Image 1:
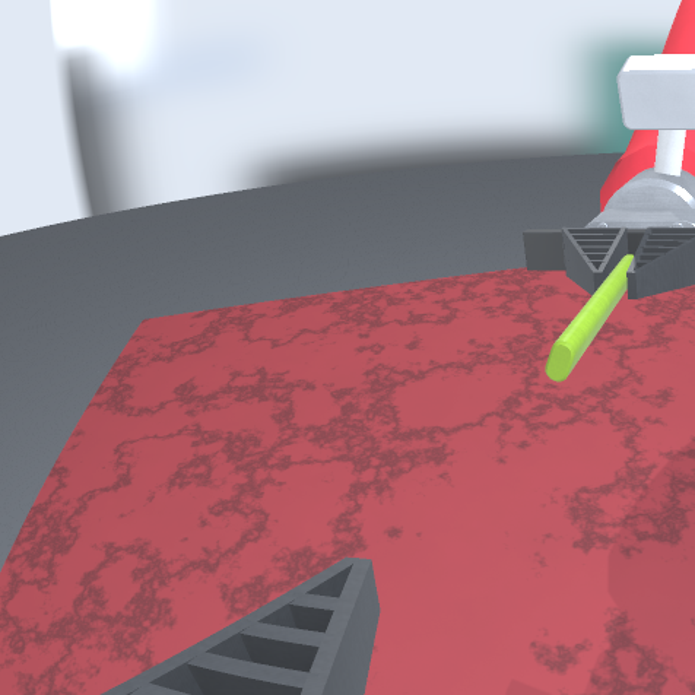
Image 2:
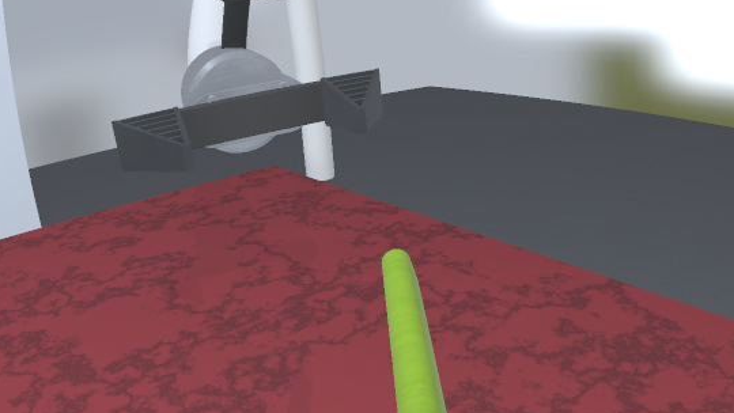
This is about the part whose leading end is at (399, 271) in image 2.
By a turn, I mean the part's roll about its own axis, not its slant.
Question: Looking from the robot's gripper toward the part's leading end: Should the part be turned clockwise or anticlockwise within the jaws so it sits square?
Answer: Clockwise
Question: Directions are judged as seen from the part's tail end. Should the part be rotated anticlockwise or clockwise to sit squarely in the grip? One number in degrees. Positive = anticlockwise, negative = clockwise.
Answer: -22.2
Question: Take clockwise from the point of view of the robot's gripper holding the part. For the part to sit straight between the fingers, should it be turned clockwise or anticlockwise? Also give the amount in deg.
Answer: 22.2° clockwise
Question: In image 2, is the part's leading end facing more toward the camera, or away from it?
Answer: Away
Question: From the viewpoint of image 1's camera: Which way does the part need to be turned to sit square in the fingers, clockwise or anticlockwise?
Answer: Anticlockwise
